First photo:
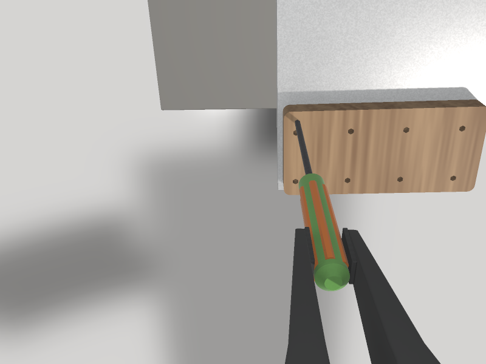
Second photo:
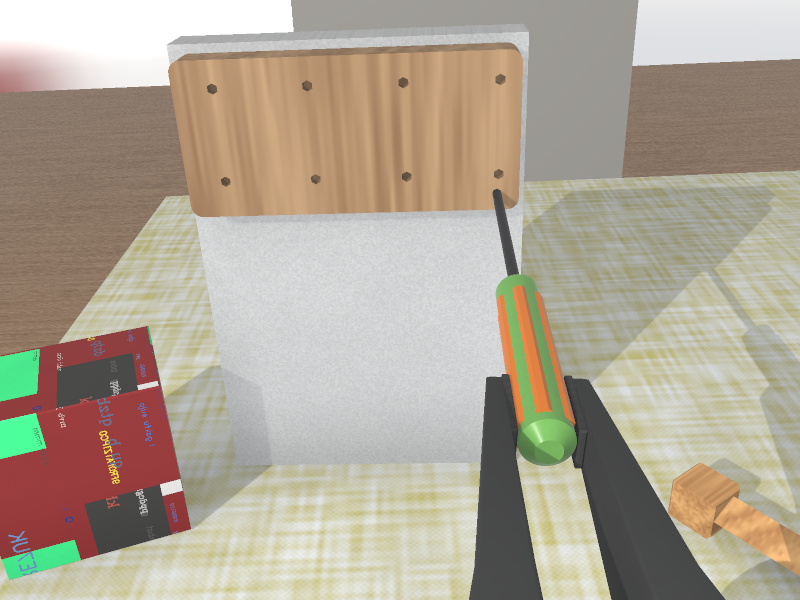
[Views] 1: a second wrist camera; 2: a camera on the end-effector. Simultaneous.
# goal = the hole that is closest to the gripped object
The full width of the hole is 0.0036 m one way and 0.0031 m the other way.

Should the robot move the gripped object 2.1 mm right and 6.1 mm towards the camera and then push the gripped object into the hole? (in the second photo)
No. Roll the gripped object 3° counterclockwise, as seen from its back end. Then make that move, and slide it straight in.
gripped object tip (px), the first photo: (297, 122)
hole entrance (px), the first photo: (296, 132)
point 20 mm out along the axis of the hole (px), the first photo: (298, 147)
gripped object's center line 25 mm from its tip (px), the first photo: (301, 139)
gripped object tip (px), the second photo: (496, 192)
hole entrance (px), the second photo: (498, 174)
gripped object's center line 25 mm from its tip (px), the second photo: (502, 220)
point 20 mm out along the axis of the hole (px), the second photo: (503, 195)
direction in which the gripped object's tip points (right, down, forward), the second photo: [0.04, -0.46, 0.89]
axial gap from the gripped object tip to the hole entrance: 0.2 mm
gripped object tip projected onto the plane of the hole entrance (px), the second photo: (496, 192)
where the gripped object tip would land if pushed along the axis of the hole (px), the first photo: (297, 122)

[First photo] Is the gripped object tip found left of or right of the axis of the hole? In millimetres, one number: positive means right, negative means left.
1.8
